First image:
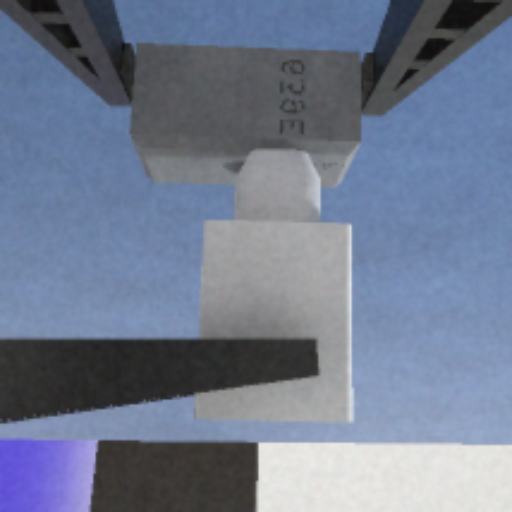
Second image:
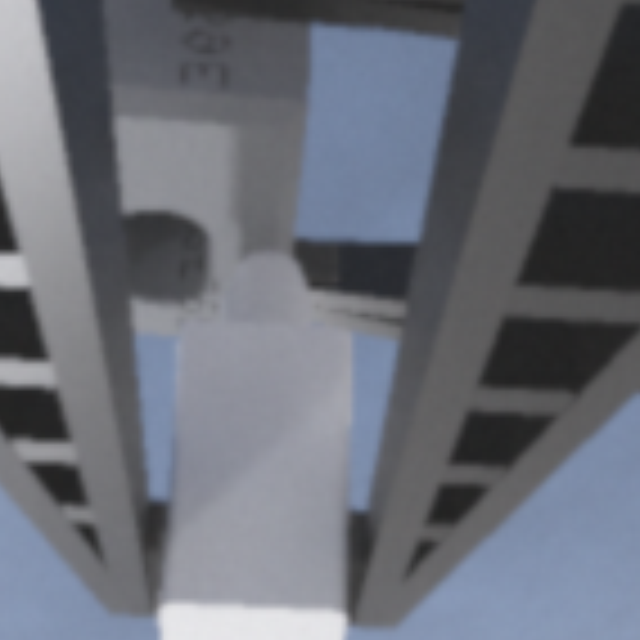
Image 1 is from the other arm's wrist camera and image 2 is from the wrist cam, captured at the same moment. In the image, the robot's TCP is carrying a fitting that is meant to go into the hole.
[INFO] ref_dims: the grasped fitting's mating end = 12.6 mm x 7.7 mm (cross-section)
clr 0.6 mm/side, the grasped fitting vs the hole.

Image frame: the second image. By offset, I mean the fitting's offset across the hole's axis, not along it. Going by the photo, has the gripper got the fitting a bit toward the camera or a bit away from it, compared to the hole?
A bit away from the camera, 2 mm.
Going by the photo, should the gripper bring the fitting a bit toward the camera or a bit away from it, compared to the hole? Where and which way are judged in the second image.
A bit toward the camera, 2 mm.
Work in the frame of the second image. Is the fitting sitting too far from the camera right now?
Yes
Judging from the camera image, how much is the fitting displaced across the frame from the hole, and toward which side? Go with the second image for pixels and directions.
10 mm toward the right
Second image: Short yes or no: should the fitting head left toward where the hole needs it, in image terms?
Yes
